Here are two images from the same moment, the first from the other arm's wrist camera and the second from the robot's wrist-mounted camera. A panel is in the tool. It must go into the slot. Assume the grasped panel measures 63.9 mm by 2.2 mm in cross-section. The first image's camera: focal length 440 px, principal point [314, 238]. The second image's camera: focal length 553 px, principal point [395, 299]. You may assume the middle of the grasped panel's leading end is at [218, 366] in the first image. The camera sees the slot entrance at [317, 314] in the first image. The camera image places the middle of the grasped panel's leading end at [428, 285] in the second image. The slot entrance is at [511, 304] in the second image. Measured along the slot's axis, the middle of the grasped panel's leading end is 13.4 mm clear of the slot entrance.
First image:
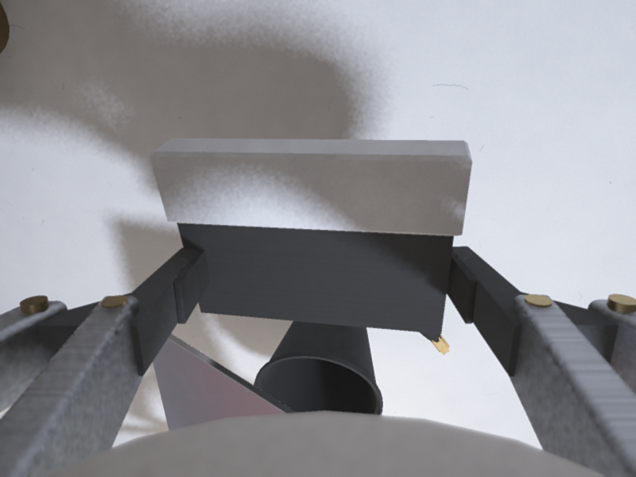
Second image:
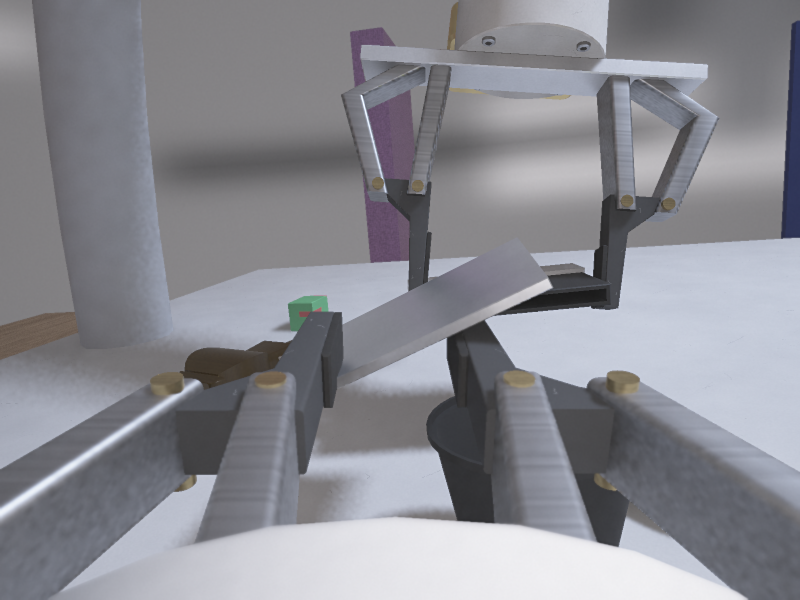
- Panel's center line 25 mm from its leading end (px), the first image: [223, 415]
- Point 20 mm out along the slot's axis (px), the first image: [321, 362]
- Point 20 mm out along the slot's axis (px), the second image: [522, 315]
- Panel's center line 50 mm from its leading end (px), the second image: [410, 322]
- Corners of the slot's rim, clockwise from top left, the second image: [416, 307], [606, 288], [606, 300], [417, 319]
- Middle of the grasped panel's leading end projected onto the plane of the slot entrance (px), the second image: [426, 279]
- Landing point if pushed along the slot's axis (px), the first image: [210, 334]

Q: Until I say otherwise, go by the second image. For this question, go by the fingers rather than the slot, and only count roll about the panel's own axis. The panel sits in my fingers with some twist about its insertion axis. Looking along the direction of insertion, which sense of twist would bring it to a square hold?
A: Clockwise

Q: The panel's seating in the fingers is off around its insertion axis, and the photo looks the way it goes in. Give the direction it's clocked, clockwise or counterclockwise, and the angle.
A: counterclockwise, 28°

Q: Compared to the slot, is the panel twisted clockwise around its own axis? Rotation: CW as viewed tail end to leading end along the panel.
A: No

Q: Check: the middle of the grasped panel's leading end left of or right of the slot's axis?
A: Left

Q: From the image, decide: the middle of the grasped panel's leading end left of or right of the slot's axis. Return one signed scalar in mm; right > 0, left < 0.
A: -29.7

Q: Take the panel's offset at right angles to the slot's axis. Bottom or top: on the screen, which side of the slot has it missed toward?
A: top

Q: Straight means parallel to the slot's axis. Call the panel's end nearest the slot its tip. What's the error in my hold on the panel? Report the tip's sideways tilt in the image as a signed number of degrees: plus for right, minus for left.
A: 7°

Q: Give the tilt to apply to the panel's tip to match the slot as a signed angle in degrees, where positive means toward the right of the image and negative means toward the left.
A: -7°

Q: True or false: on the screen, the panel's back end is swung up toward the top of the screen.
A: False

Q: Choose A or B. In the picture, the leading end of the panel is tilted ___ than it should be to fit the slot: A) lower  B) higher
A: B
